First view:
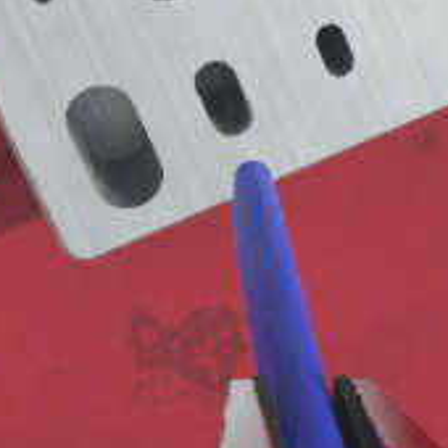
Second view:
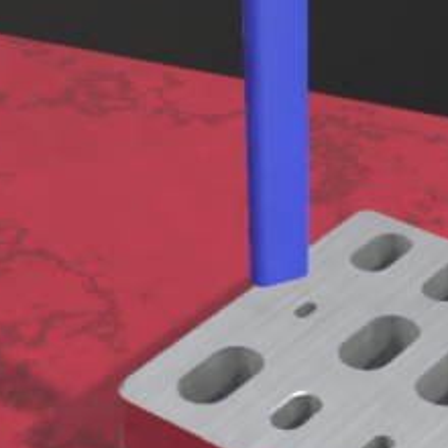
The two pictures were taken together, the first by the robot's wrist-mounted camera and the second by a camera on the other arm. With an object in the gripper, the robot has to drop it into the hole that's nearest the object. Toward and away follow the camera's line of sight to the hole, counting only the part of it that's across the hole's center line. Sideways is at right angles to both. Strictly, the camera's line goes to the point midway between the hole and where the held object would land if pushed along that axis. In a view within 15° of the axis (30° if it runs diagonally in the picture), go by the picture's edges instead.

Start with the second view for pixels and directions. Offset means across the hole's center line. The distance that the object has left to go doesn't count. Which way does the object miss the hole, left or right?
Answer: left

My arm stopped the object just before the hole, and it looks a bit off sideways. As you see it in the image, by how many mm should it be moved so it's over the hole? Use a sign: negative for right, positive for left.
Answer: -5 mm

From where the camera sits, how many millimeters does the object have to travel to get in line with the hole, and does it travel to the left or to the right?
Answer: 5 mm, to the right

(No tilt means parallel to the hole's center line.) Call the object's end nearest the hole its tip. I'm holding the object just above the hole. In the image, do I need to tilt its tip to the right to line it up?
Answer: No

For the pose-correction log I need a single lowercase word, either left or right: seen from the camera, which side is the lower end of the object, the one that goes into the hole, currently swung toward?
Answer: right

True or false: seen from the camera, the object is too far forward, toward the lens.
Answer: True

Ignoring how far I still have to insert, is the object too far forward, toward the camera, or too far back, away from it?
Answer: It's too far forward.

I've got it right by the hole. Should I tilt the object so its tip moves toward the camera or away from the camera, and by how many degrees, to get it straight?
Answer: Tip away from the camera, 5.5°

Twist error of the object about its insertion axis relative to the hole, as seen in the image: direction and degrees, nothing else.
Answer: clockwise 25.3°
